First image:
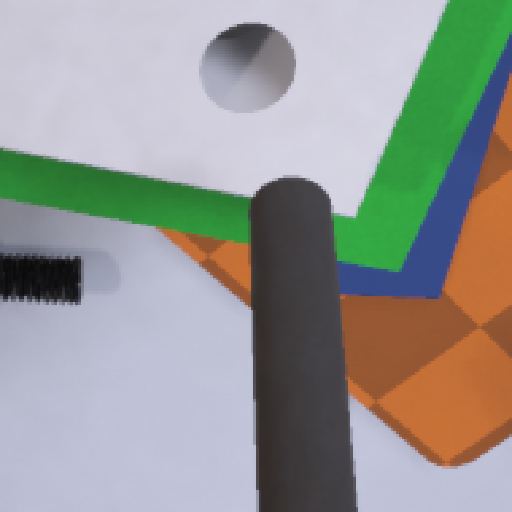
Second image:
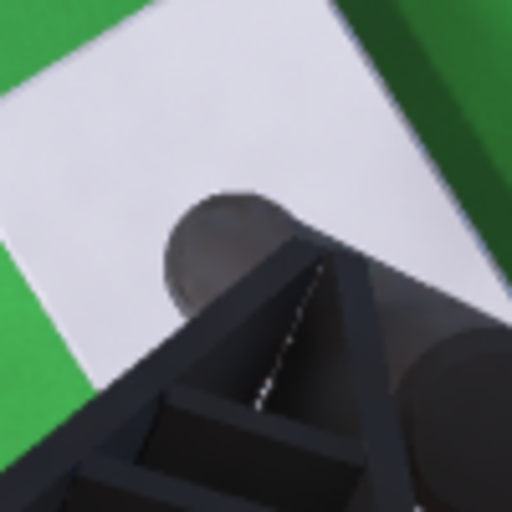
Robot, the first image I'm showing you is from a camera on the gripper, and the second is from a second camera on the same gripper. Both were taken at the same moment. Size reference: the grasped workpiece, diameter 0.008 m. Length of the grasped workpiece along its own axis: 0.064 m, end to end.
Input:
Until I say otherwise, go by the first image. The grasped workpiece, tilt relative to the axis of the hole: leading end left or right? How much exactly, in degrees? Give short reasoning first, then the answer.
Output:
Leading end at (290, 206)
30 mm back along its center line: (303, 433)
If it were straight, that would be at (354, 417)
The difference has a component of 53.4 px left
At about 12.09 px/mm, that's 53.4 / 12.09 = 4.4 mm
Its tail end leans asin(4.4 / 30) = 8° that way, so its leading end points right
Answer: 8° right

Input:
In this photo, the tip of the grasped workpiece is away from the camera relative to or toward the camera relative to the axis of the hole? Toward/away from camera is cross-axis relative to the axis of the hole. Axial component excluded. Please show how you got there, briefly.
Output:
Leading end at (290, 206), hole at (248, 69)
Gap along the axis ≈ 23.3 mm
Pushed straight in, it lands at (251, 76)
Its miss has a component of 8.4 px away from the camera
Scale that way ≈ 8.65 px/mm
Offset = 8.4 / 8.65 = 1.0 mm
Answer: Away
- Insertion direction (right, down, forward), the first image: [-0.17, -0.76, 0.63]
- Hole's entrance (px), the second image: (237, 265)
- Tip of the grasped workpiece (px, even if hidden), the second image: (245, 267)
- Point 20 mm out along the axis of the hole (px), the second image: (239, 280)
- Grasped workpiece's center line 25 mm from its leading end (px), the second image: (316, 315)
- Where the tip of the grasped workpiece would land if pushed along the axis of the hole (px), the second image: (242, 252)

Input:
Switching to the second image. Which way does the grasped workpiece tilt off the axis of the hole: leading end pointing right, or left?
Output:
Left

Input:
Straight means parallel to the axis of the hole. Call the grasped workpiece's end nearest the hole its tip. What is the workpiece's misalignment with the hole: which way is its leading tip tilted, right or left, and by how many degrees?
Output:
Left, 8 degrees
